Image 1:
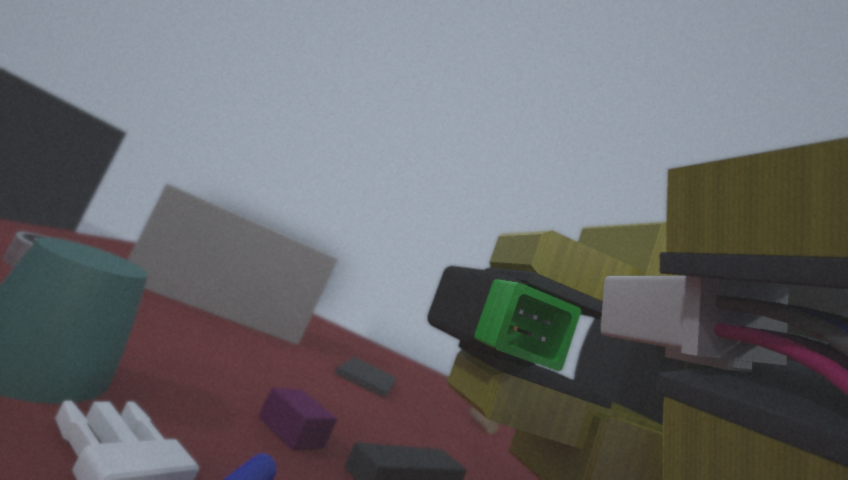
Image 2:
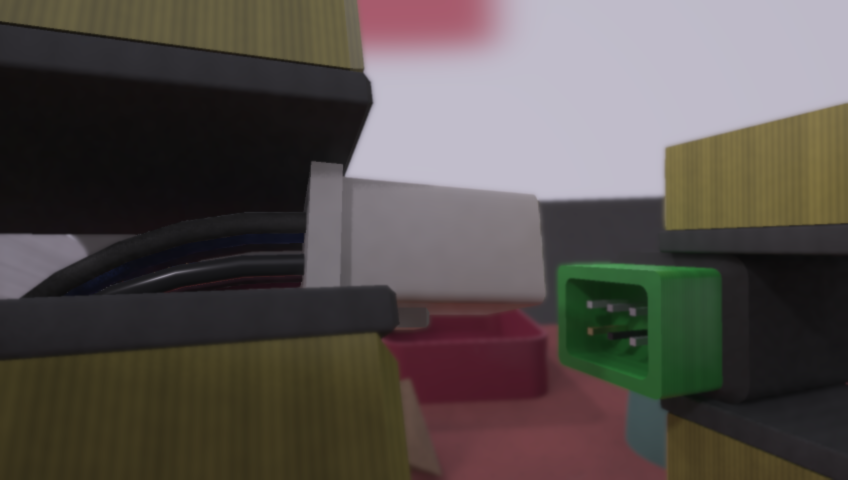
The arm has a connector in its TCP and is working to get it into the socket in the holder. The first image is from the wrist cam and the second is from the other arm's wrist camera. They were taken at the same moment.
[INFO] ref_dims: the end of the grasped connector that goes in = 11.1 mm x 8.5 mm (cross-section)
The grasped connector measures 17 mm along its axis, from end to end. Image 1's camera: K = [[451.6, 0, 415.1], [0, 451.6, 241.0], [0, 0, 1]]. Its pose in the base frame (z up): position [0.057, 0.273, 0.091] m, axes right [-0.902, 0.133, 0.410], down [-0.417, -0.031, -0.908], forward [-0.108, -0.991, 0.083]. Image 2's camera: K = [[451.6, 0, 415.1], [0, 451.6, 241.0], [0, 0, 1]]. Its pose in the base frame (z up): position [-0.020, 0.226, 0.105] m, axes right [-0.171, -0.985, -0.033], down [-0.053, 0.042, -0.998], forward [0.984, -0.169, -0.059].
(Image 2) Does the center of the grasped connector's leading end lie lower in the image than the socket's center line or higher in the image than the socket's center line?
higher
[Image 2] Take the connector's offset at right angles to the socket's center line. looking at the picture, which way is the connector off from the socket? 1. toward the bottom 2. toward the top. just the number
2
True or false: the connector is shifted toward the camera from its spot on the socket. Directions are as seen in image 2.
True
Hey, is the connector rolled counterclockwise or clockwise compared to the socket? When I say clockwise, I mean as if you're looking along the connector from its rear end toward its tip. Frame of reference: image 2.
counterclockwise
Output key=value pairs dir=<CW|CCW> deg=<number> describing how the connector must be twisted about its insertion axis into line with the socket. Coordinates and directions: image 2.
dir=CW deg=13
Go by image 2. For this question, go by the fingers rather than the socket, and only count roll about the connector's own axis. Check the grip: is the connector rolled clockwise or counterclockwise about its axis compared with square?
clockwise
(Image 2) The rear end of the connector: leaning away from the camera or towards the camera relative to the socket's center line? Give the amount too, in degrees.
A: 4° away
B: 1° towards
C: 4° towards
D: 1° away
A
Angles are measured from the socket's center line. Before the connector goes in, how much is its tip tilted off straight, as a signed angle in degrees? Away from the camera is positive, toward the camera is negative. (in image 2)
-4°
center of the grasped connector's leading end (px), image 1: (633, 309)
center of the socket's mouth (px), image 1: (539, 328)
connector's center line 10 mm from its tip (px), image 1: (691, 314)
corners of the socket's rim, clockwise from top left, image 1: (520, 292), (573, 314), (557, 362), (503, 342)
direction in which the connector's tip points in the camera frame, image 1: [-0.26, 0.08, 0.96]
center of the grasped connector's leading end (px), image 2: (509, 260)
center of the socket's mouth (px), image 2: (602, 323)
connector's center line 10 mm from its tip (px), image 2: (394, 255)
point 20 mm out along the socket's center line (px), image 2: (424, 338)
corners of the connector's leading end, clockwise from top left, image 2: (479, 228), (540, 190), (549, 303), (484, 315)
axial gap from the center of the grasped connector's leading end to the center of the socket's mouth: 13.9 mm
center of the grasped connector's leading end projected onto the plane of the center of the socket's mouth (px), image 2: (635, 257)
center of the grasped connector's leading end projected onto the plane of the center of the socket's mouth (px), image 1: (572, 297)
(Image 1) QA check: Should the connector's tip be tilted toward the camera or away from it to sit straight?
The tip should be tilted 4° toward the camera.
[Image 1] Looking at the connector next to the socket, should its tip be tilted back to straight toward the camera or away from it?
Its tip should be tilted back toward the camera.
